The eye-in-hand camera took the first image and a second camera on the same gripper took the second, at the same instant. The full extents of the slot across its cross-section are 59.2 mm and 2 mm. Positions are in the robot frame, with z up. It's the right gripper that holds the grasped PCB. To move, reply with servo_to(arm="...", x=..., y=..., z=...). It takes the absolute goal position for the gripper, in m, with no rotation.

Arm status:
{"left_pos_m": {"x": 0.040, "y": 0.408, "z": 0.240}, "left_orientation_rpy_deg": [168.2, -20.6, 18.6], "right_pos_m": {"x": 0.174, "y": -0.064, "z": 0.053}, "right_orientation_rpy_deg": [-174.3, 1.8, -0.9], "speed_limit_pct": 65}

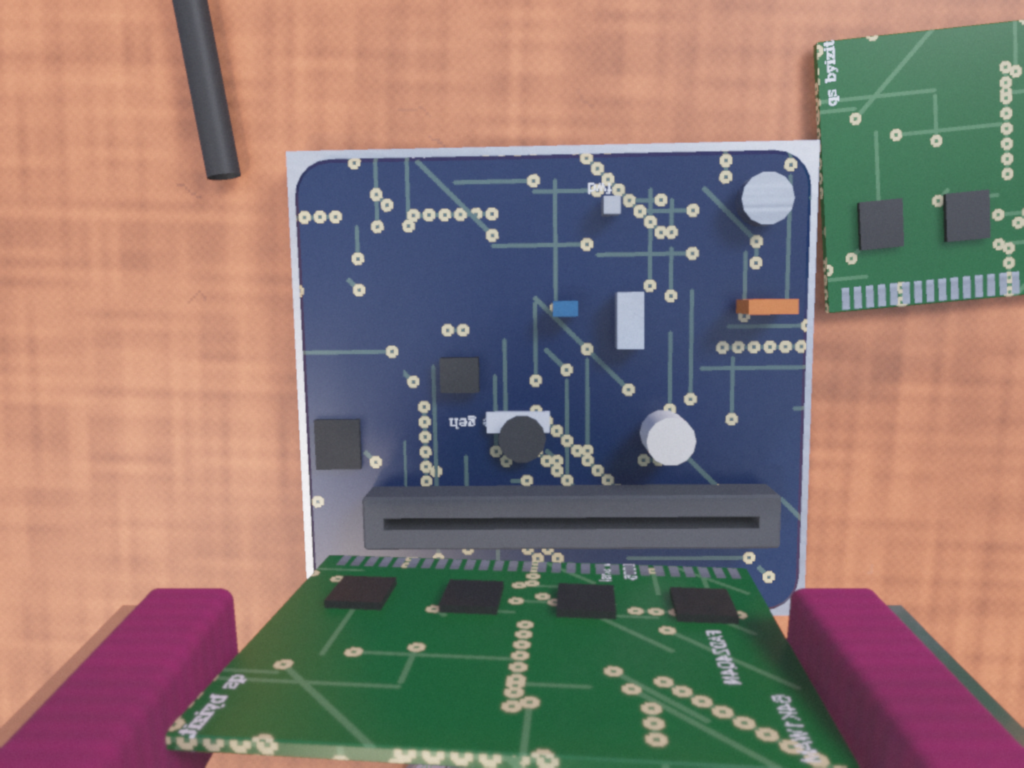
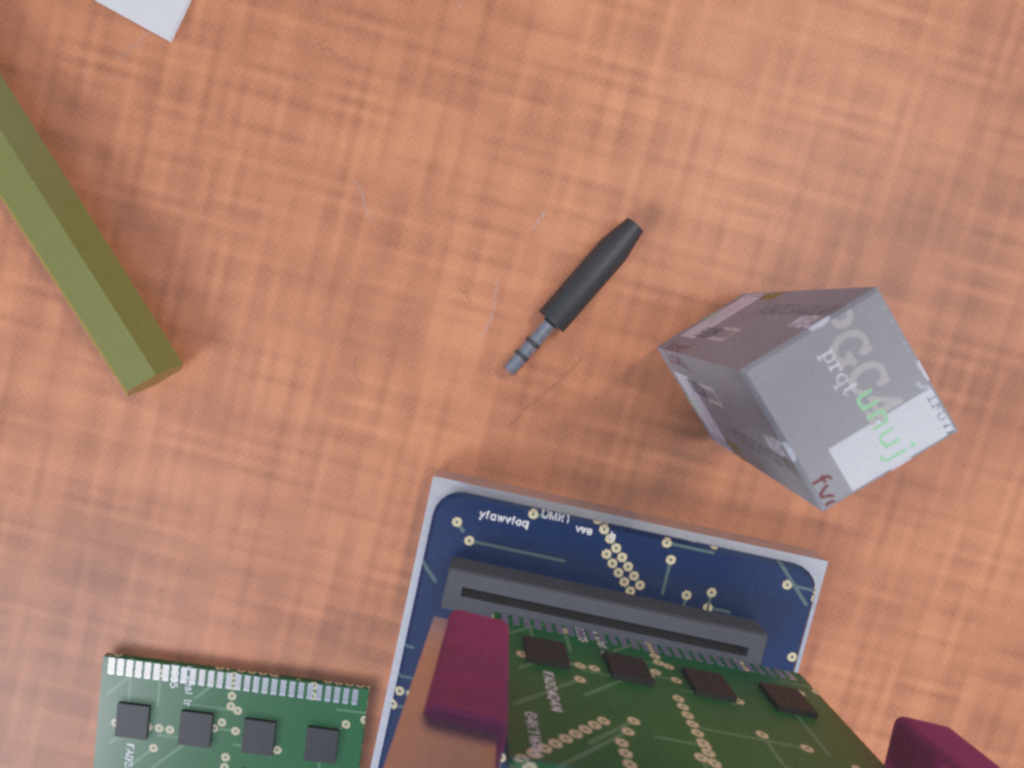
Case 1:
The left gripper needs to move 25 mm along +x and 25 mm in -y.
servo_to(arm="left", x=0.065, y=0.383, z=0.240)
